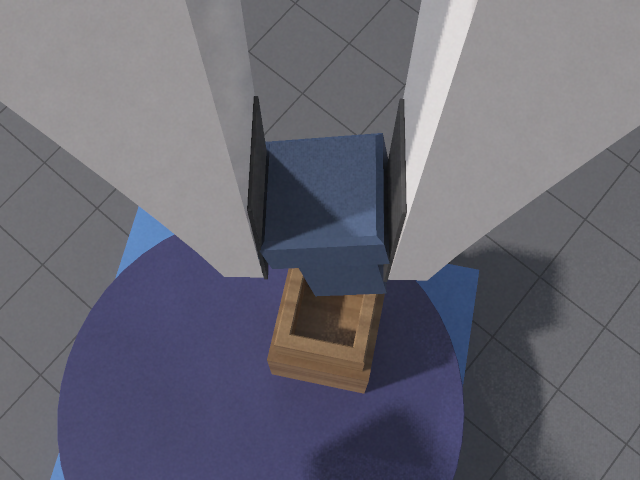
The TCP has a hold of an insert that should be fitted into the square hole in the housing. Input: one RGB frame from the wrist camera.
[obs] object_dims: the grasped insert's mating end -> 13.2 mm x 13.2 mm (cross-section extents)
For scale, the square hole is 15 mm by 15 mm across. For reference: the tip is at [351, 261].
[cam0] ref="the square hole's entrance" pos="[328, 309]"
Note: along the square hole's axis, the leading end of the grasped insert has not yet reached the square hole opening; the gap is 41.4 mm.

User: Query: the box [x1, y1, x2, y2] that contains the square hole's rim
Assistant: [290, 274, 364, 346]

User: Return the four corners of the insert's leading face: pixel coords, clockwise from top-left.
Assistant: [317, 230], [385, 227], [386, 293], [315, 296]

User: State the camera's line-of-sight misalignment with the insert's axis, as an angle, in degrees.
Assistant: 23

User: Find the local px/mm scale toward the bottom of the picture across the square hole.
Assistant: 4.0

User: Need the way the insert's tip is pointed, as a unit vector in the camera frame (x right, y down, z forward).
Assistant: [0.18, 0.39, 0.90]

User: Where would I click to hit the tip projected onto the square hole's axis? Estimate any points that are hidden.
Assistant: [330, 252]

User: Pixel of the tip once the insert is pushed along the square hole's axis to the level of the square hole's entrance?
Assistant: [344, 317]

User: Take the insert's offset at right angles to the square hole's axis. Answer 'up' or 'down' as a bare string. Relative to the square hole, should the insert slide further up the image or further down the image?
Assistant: up

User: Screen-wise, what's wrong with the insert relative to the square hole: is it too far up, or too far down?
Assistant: It's too far down on the screen.

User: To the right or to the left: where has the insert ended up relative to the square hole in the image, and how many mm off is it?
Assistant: To the right, 3.8 mm

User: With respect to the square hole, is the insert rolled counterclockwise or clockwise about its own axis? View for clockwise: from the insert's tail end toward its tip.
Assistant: counterclockwise

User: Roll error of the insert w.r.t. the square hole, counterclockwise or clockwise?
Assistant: counterclockwise

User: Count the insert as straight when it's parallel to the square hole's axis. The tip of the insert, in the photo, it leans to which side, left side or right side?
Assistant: right

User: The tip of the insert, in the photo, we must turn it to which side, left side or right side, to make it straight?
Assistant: left

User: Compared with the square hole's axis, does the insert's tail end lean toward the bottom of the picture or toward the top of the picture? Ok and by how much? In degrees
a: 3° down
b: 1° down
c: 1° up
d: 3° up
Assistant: d

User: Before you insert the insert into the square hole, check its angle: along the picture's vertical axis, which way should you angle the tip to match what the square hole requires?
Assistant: Up
